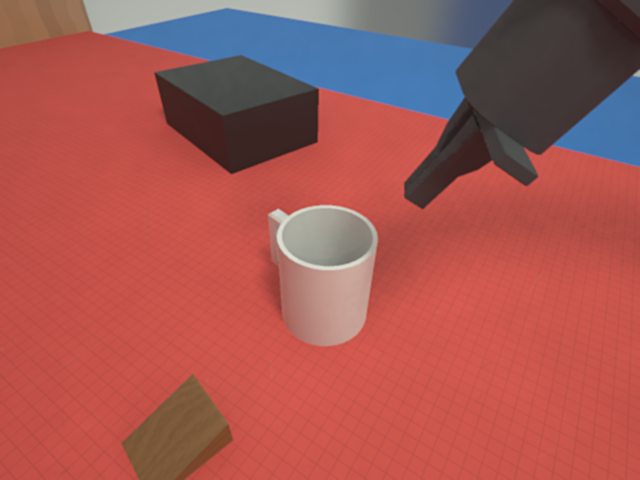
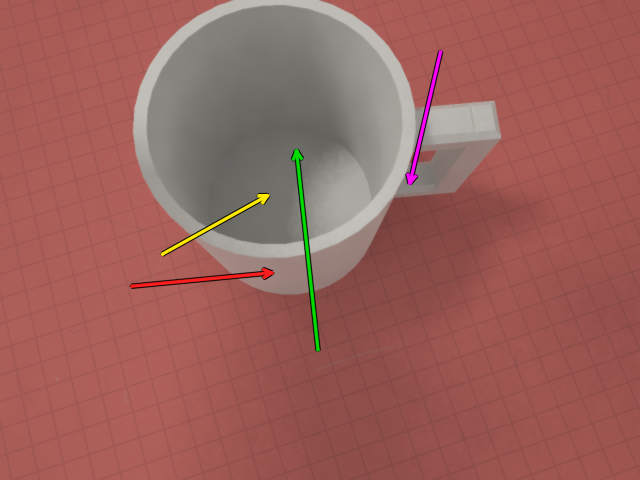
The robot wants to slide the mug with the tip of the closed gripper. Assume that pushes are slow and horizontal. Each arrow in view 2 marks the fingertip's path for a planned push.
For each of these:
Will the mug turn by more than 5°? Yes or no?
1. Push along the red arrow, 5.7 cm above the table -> Yes
